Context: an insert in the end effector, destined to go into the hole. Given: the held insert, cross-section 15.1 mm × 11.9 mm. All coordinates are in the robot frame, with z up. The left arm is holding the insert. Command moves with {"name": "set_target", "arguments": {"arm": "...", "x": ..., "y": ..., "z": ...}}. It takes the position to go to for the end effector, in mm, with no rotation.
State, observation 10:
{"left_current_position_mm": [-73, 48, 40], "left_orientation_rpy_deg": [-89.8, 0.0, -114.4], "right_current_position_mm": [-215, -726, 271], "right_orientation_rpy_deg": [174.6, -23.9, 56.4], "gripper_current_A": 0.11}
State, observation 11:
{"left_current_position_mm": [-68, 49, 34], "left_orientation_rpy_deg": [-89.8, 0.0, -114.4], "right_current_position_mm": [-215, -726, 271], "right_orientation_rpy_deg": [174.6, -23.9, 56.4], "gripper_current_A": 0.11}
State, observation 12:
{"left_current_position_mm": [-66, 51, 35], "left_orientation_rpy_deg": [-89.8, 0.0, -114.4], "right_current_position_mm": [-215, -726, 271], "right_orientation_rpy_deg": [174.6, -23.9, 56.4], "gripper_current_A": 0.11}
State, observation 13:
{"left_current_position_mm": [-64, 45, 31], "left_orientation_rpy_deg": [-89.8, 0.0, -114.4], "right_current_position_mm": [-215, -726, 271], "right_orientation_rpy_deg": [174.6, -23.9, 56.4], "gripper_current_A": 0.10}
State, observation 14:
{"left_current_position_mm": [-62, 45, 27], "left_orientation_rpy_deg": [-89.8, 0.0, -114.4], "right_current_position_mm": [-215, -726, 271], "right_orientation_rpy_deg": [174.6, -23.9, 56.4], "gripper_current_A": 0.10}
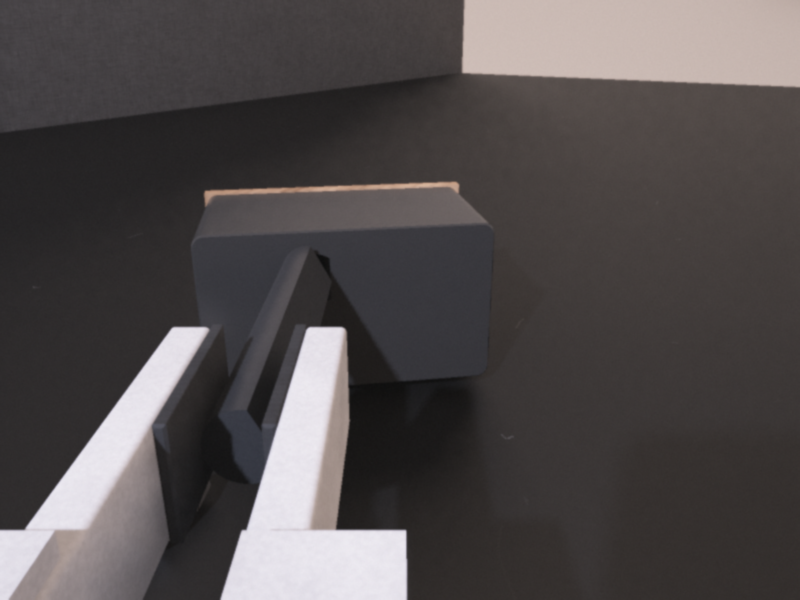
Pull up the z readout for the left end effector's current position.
27

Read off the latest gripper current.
0.10 A

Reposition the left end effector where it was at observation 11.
{"name": "set_target", "arguments": {"arm": "left", "x": -68, "y": 49, "z": 34}}
